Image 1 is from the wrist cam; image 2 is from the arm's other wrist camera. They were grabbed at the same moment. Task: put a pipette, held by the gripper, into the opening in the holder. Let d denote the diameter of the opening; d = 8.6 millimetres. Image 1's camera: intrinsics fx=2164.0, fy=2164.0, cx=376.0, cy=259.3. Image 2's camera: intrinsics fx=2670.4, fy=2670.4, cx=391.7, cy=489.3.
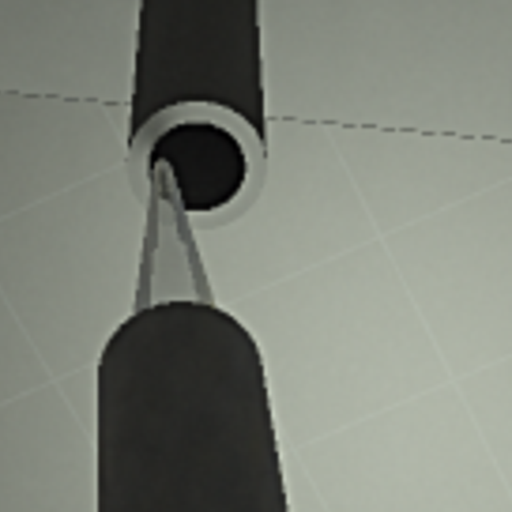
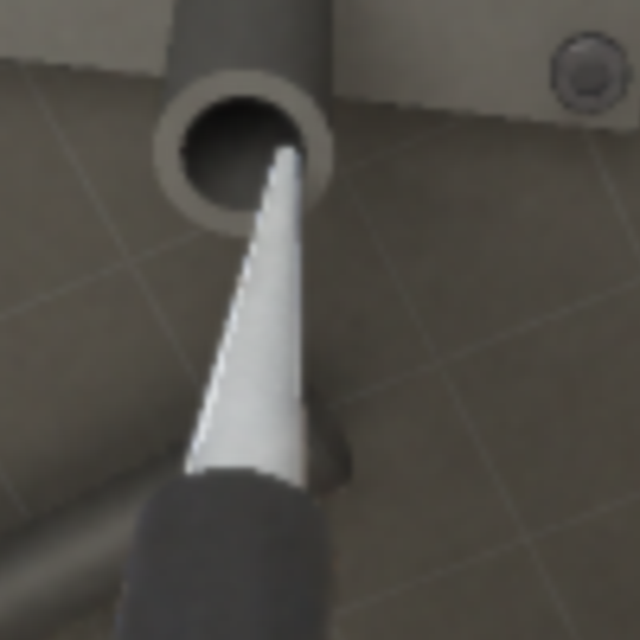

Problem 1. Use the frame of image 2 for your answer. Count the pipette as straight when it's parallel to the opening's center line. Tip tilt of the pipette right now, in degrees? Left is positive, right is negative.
-3°
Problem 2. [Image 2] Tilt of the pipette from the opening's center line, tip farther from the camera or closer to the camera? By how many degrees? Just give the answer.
5° closer
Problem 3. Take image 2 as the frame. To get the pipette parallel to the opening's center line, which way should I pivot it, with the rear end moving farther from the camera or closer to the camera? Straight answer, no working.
Closer
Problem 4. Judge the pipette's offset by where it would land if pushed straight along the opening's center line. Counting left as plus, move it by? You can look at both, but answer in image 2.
3.0 mm
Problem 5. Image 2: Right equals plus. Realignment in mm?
-3.0 mm
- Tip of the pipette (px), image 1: [162, 168]
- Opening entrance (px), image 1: [197, 167]
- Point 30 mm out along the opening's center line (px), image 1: [194, 323]
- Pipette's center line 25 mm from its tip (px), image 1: [171, 270]
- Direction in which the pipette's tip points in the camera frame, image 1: [-0.12, -0.35, 0.93]
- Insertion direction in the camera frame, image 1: [-0.07, -0.43, 0.90]
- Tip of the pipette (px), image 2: [287, 156]
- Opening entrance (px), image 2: [243, 154]
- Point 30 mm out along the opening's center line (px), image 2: [228, 357]
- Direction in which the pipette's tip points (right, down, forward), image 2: [0.03, -0.57, 0.82]
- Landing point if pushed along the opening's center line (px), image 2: [287, 155]
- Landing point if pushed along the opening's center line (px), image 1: [162, 167]
